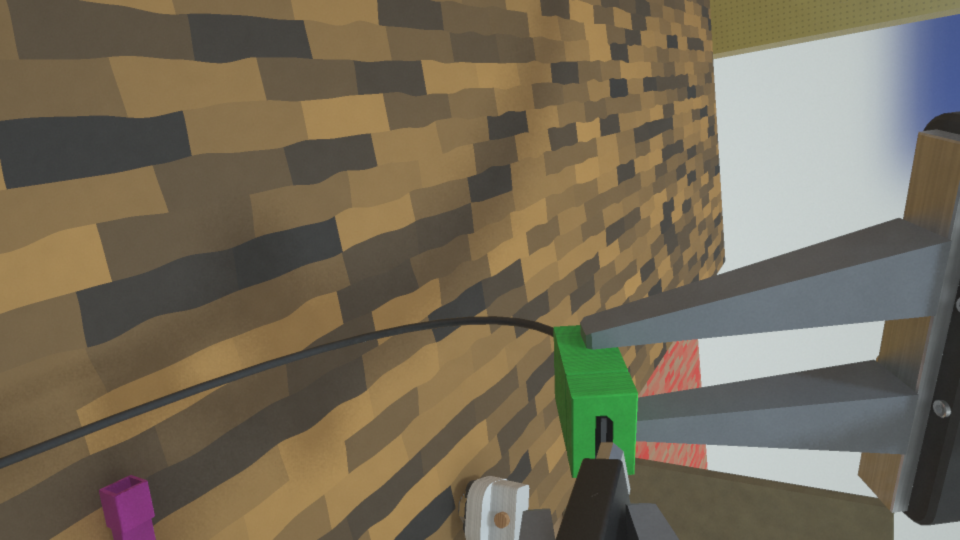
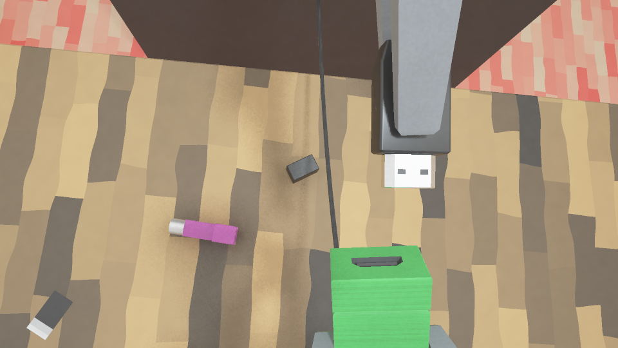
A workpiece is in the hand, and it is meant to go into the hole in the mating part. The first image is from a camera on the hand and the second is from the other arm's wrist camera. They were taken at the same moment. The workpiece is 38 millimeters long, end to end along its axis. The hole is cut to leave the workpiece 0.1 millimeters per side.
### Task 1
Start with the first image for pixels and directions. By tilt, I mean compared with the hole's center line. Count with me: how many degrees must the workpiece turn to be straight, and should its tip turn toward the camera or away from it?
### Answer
9 degrees, toward the camera.

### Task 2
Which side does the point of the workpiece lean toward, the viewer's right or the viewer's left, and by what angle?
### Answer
The viewer's right, 20°

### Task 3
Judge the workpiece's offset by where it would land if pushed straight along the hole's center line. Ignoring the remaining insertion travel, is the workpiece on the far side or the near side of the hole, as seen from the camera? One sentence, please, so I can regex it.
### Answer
It is on the near side.

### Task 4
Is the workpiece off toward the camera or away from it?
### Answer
toward

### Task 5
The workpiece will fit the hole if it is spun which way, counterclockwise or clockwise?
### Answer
clockwise

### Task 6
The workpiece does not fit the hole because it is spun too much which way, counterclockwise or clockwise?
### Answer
counterclockwise
